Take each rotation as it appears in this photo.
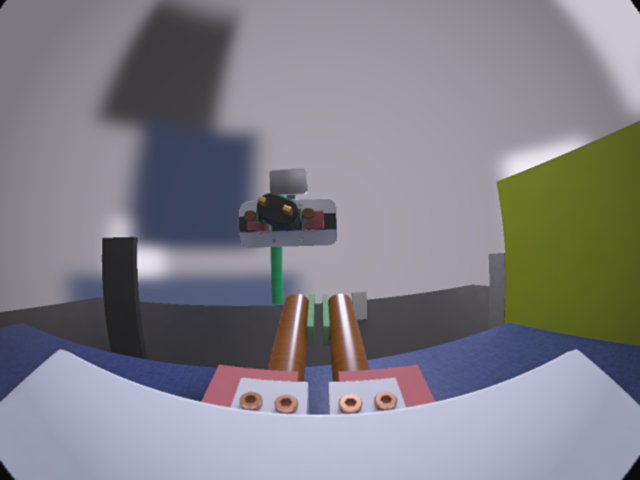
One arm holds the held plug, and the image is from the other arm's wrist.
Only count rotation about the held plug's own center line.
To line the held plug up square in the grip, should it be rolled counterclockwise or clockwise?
counterclockwise
